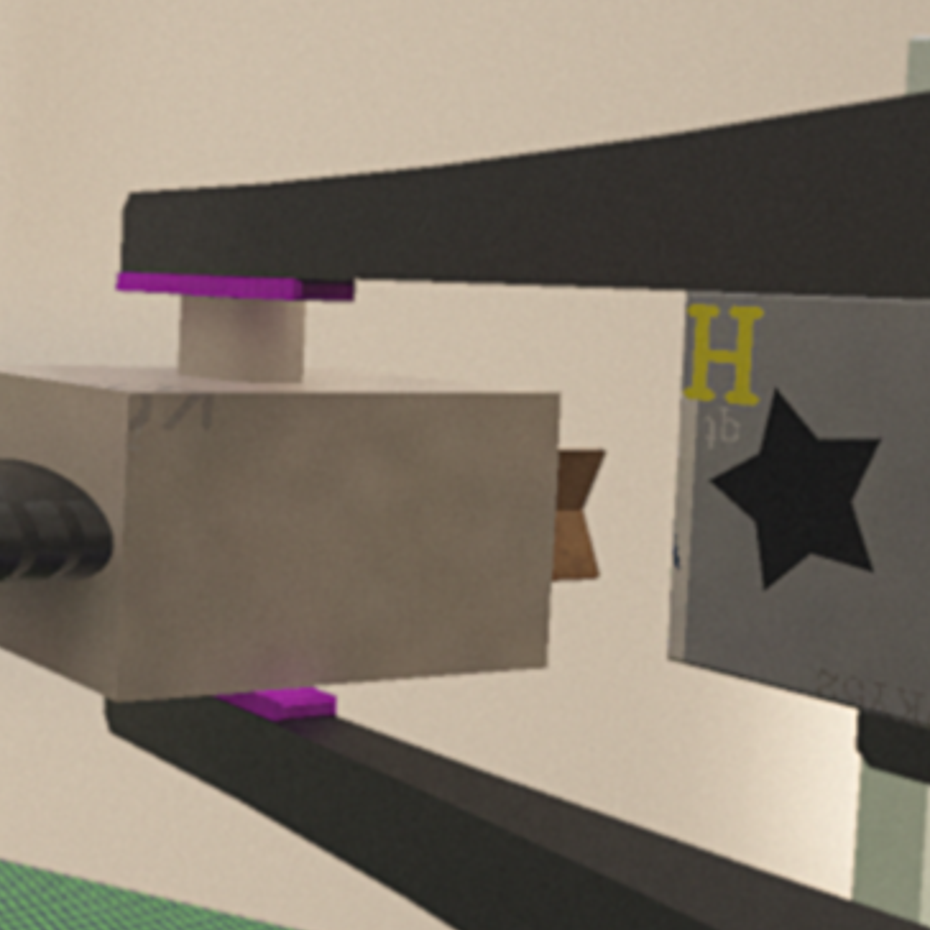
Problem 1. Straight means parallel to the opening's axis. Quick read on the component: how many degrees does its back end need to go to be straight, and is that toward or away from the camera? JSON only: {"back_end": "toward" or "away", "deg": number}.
{"back_end": "toward", "deg": 2}

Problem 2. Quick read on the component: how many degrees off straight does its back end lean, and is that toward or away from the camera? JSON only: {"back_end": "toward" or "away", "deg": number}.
{"back_end": "away", "deg": 2}

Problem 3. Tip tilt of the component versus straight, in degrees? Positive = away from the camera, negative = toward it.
-2°
